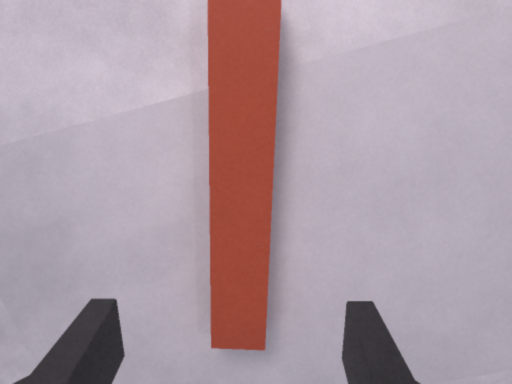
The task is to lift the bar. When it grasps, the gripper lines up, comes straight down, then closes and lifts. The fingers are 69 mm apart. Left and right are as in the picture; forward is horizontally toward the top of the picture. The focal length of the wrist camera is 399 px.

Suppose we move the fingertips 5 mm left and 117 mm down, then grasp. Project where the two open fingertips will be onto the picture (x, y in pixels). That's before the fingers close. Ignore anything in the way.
[180, 197] and [298, 197]

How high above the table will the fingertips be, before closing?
34 mm

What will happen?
The fingers miss it, and close on air.

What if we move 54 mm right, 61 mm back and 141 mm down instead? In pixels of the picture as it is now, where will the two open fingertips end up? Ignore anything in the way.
[277, 268] and [378, 269]

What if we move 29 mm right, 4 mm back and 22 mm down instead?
[220, 299] and [412, 301]

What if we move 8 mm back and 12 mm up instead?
[110, 379] and [349, 382]

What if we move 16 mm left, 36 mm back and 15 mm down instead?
[103, 380] and [286, 383]

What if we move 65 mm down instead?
[168, 236] and [317, 237]

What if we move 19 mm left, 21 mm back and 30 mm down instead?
[104, 321] and [276, 322]

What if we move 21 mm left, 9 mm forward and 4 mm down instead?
[57, 295] and [277, 297]
